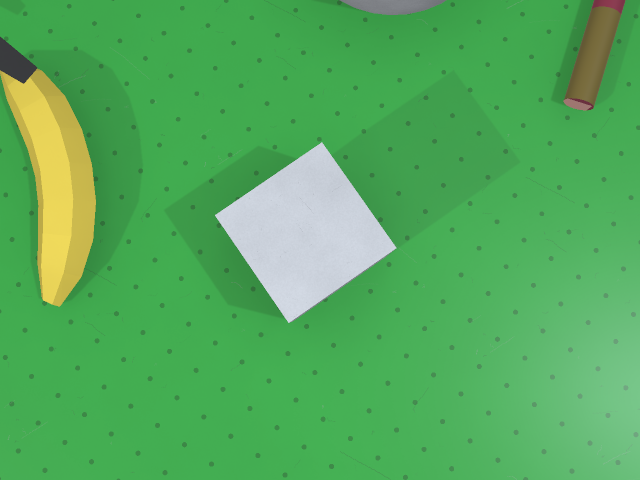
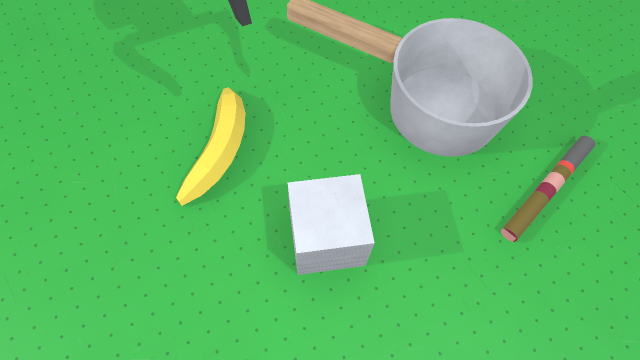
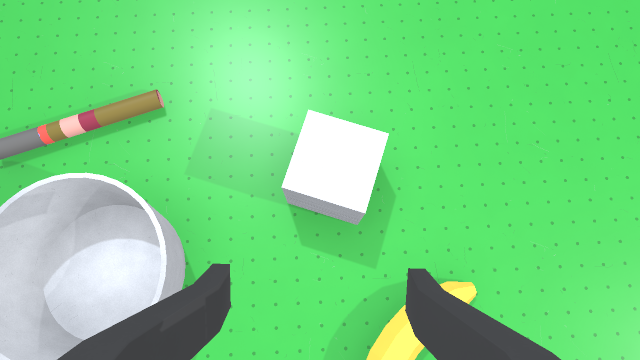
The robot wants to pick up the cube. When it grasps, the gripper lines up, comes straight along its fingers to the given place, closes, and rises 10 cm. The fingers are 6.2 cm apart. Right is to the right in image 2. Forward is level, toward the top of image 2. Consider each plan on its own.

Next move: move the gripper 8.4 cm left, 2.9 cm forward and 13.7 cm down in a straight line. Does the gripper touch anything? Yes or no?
No

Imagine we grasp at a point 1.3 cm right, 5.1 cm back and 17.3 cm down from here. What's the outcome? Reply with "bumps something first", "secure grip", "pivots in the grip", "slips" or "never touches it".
slips
